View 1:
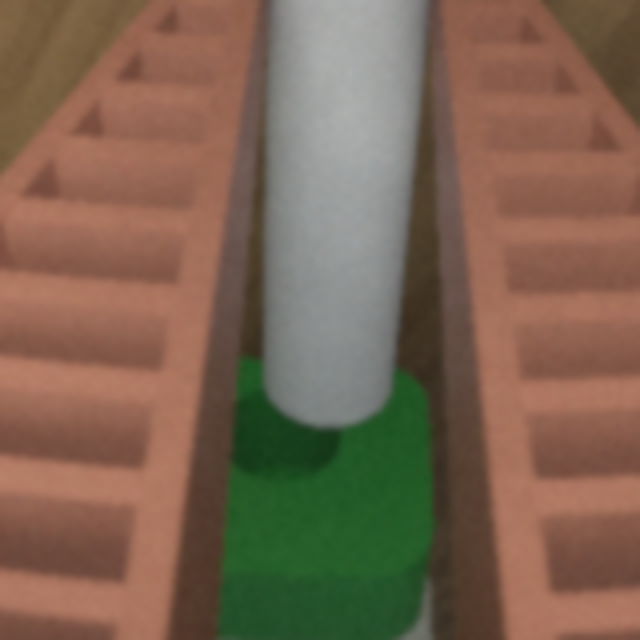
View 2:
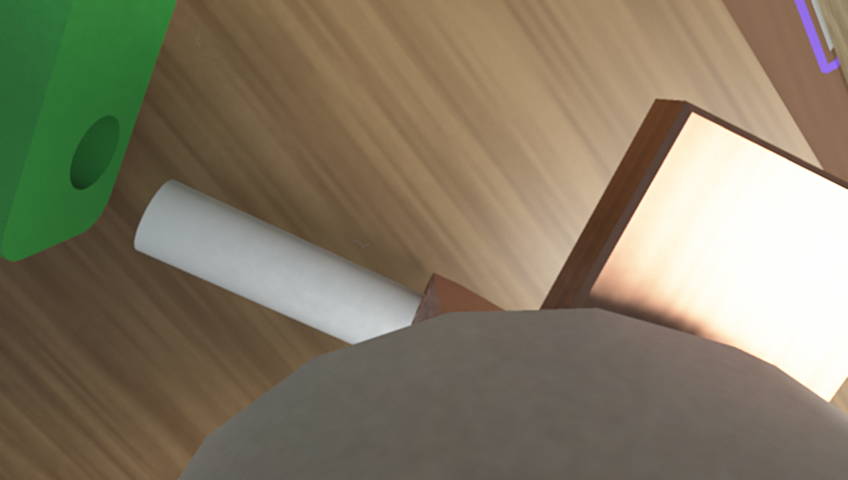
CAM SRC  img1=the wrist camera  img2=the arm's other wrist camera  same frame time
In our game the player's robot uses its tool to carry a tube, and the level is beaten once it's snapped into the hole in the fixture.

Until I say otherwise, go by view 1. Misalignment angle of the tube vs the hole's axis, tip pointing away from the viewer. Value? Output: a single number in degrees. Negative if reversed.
-2.3
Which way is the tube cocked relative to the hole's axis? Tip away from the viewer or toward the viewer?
Toward
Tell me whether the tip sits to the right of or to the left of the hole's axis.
Right
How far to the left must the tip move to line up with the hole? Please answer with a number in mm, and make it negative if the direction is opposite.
+6.8
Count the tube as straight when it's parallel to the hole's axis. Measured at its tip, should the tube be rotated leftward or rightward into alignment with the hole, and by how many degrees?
Rightward, 1.7°
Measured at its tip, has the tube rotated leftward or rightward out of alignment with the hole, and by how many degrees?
Leftward, 1.7°
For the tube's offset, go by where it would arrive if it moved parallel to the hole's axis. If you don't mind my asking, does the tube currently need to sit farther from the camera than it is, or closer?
farther
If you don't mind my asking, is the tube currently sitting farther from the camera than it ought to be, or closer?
closer
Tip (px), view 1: x=327, y=377
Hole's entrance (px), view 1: x=280, y=433
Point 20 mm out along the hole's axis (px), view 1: x=277, y=352
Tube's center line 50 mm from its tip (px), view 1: x=343, y=96
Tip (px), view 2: x=155, y=214
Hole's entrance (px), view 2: x=96, y=152
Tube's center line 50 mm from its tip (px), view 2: x=361, y=307
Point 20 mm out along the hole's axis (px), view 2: x=182, y=191
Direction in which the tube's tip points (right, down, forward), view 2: [-0.89, -0.42, -0.15]
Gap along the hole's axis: 16.9 mm
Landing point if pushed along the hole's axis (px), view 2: x=82, y=182
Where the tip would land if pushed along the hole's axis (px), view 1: x=327, y=445
